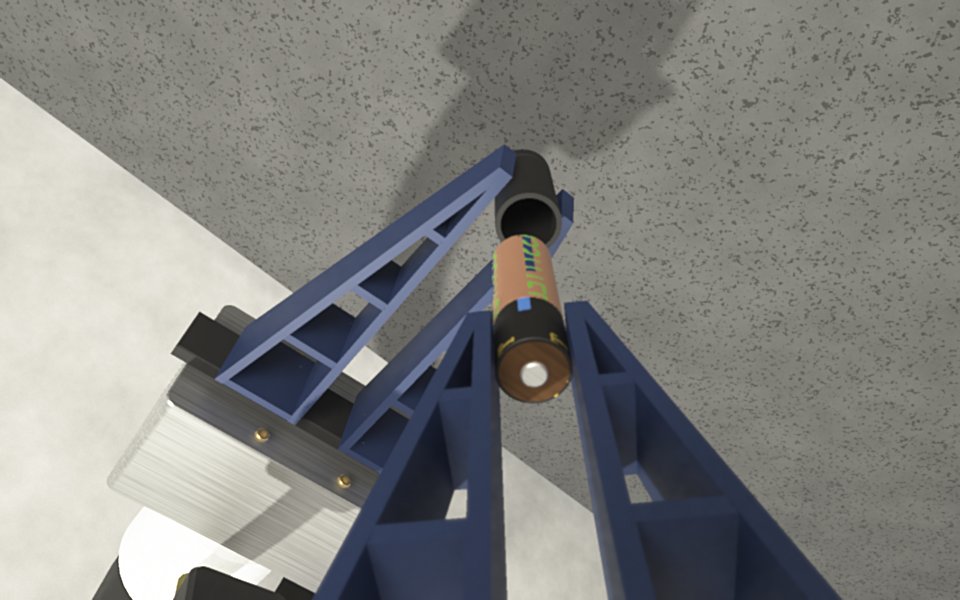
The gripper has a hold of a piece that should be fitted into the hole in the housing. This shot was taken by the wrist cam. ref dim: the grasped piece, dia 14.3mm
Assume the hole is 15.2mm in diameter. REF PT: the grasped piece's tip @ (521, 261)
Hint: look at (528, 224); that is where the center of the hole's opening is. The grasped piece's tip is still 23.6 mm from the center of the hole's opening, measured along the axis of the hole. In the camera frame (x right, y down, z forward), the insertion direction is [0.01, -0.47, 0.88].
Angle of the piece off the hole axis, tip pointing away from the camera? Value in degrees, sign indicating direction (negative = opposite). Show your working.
Tip at (521, 261)
50 mm back along its center line: (534, 372)
If it were straight, that would be at (533, 378)
The difference has a component of 5.7 px nearer to the camera
At about 4.55 px/mm, that's 5.7 / 4.55 = 1.3 mm
Its back end leans asin(1.3 / 50) = 1° that way, so its tip points further from the camera
Final answer: 1
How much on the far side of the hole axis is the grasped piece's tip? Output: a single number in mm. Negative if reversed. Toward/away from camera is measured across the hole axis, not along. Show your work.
Tip at (521, 261), hole at (528, 224)
Gap along the axis ≈ 23.6 mm
Pushed straight in, it lands at (517, 224)
Its miss has a component of 1.4 px nearer to the camera
Scale that way ≈ 3.44 px/mm
Offset = 1.4 / 3.44 = 0.4 mm
Final answer: -0.4
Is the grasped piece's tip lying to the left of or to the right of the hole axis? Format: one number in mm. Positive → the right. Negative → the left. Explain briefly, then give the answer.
Tip at (521, 261), hole at (528, 224)
Gap along the axis ≈ 23.6 mm
Pushed straight in, it lands at (517, 224)
Its miss has a component of 10.5 px to the left
Scale that way ≈ 3.72 px/mm
Offset = 10.5 / 3.72 = 2.8 mm
Final answer: -2.8
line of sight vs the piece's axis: 24°
